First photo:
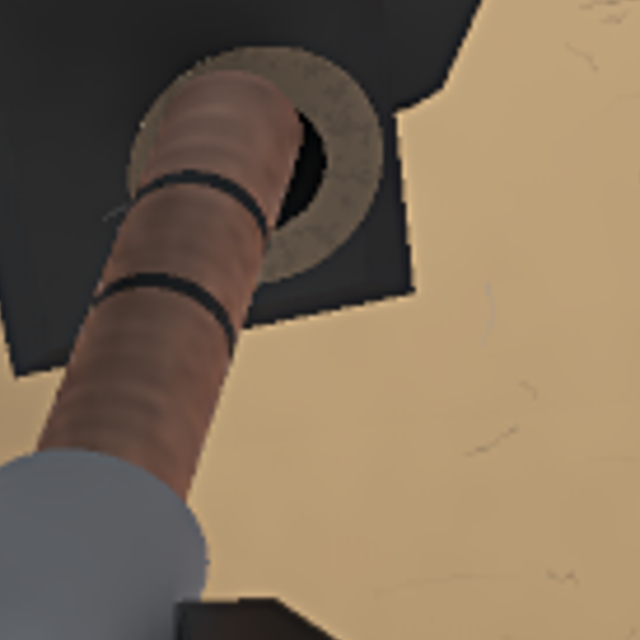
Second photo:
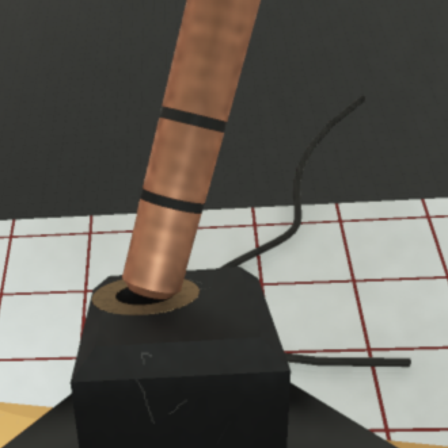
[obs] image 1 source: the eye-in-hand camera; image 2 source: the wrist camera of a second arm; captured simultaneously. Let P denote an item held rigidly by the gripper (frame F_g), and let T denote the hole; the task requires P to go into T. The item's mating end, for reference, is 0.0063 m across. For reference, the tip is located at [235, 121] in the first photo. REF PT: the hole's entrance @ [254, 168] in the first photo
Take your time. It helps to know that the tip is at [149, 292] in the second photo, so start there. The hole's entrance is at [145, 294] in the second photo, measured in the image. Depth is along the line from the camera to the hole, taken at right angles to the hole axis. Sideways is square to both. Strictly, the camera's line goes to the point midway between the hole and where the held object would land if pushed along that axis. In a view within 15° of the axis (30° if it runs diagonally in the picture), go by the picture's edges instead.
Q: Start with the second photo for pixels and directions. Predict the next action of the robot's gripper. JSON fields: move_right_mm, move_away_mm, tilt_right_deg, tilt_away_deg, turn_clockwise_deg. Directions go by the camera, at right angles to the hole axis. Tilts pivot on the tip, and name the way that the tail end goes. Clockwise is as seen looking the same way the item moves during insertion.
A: {"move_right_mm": -0.4, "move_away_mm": 3.2, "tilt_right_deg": -18, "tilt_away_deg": -6, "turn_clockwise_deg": 0}
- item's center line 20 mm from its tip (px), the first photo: [141, 387]
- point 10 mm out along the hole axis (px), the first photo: [277, 260]
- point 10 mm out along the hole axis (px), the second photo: [139, 201]
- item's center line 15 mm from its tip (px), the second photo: [187, 141]
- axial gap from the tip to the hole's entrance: 1.4 mm
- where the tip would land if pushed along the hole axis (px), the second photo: [149, 304]
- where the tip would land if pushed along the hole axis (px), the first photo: [232, 109]
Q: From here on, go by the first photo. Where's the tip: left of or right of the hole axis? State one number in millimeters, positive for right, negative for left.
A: -0.3
